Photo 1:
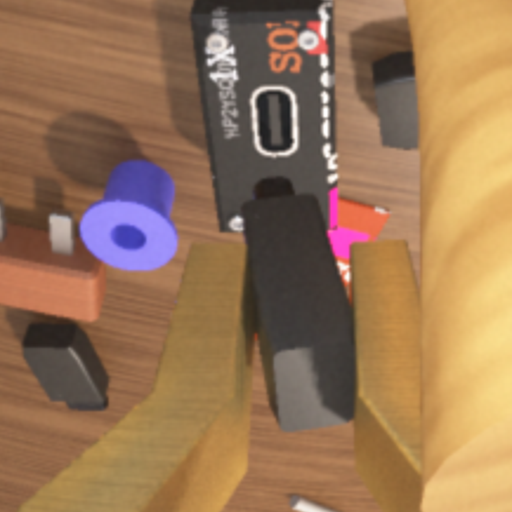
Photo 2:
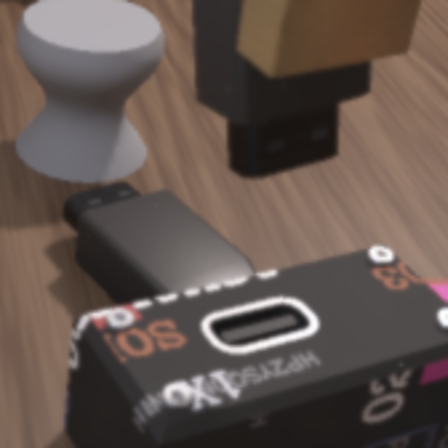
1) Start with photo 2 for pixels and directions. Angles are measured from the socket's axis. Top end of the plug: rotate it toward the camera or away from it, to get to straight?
Toward

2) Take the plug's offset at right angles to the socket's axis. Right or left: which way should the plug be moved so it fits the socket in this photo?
right

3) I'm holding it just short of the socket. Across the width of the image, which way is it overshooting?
To the left.

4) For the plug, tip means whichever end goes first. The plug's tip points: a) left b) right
b

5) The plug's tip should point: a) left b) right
a
